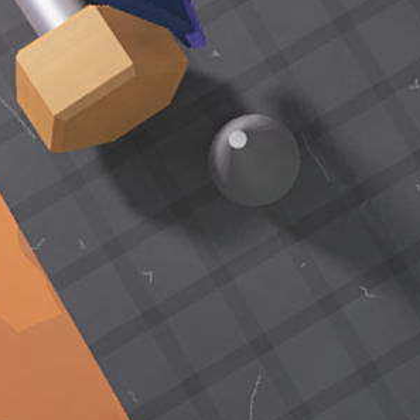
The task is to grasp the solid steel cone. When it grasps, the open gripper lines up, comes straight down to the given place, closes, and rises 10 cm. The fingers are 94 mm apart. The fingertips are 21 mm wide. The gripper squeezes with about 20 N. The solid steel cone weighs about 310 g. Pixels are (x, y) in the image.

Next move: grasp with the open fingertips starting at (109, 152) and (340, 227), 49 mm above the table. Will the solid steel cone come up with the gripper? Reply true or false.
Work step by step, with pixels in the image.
Way in: clear.
The fingers overlap it by 4 mm from their tips.
They only catch its edge, so the first finger pushes it aside.
Answer: false
